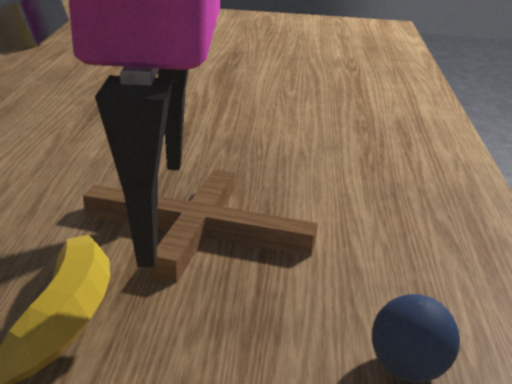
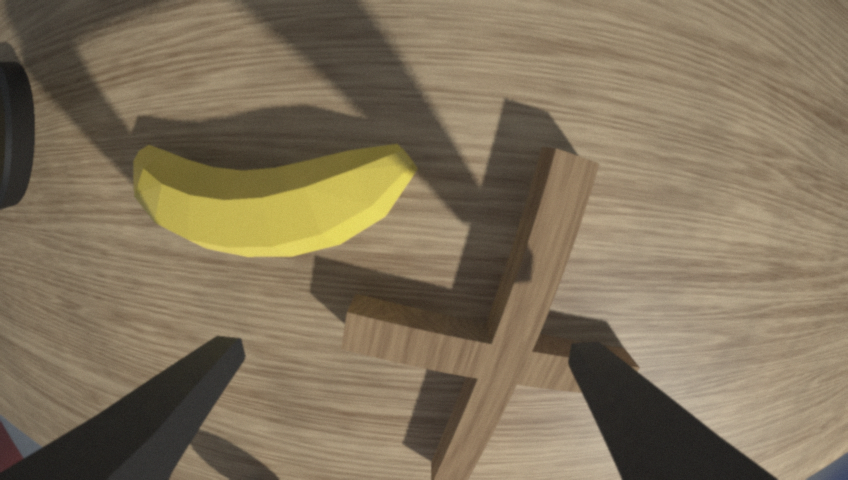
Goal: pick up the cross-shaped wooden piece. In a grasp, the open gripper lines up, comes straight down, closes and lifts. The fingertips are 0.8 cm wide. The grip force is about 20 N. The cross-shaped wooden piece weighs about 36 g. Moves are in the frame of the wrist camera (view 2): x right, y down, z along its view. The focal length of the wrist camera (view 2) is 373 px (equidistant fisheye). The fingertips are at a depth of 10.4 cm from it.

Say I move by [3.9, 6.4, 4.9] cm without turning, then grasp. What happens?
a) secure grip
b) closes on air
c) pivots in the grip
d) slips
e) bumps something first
a

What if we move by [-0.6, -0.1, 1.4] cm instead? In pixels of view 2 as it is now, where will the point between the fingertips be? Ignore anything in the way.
[384, 340]

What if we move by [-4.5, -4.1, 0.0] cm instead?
[253, 215]
